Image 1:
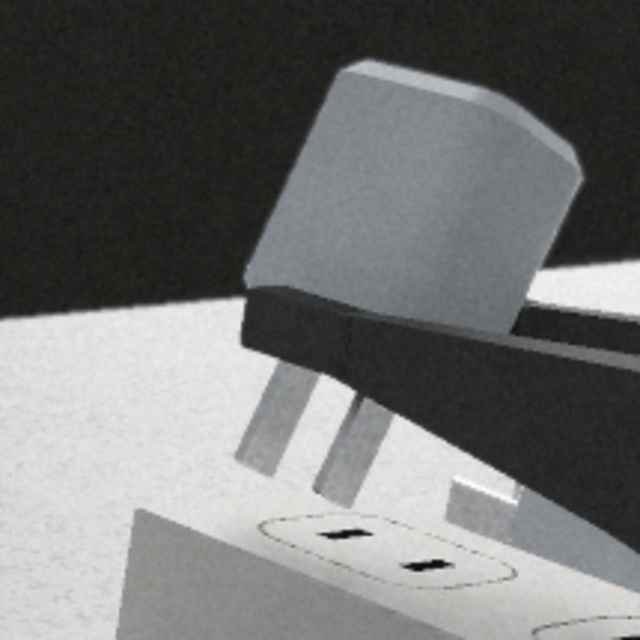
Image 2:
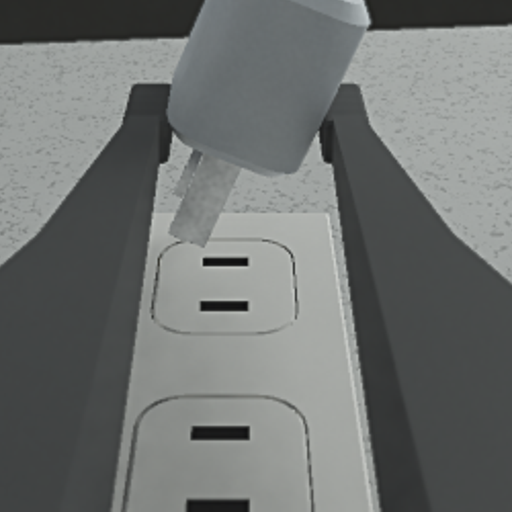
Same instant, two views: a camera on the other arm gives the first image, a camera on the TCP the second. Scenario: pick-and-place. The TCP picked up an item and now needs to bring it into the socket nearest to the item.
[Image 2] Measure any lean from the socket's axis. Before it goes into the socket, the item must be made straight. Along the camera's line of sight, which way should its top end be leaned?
Away from the camera
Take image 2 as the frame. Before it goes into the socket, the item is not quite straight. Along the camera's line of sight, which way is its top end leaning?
Toward the camera
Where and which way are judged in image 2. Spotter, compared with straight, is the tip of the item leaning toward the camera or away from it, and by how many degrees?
Away from the camera, 2.0°
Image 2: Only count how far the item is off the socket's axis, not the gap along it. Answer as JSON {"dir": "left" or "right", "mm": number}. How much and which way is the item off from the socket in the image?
{"dir": "left", "mm": 6}
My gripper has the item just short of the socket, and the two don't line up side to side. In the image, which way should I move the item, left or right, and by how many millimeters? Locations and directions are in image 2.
Right, 6 mm
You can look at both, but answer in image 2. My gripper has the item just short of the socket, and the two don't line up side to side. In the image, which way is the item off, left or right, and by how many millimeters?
Left, 6 mm
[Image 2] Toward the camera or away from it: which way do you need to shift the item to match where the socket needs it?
Toward
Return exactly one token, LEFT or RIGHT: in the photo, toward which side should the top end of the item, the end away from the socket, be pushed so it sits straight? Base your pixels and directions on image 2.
LEFT
